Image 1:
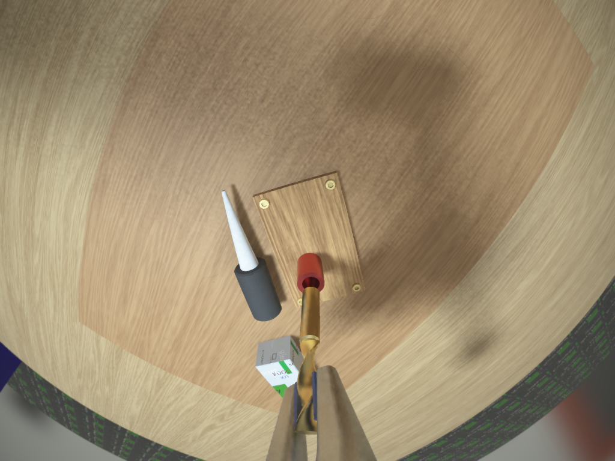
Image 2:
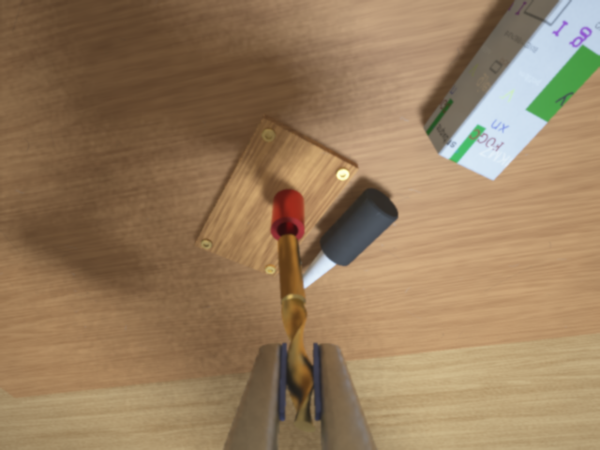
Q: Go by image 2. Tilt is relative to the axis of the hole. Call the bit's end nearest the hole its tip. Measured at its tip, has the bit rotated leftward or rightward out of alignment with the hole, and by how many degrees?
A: Leftward, 5°
